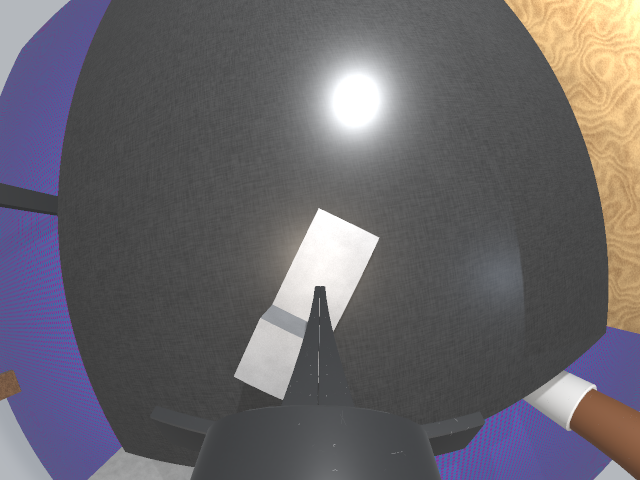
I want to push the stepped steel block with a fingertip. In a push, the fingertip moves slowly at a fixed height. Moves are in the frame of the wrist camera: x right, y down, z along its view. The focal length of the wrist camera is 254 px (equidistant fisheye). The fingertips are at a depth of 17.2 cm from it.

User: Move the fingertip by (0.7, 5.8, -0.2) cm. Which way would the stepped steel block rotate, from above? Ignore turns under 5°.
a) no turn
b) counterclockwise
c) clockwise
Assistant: c

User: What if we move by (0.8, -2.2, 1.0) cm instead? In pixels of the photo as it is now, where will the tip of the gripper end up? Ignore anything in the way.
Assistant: (331, 256)

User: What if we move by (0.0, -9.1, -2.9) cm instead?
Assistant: (320, 141)

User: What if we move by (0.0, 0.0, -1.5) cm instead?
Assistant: (320, 292)

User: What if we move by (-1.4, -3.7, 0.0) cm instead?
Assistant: (299, 234)

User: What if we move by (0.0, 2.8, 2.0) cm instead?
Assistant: (320, 317)

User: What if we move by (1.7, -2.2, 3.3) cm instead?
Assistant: (340, 254)
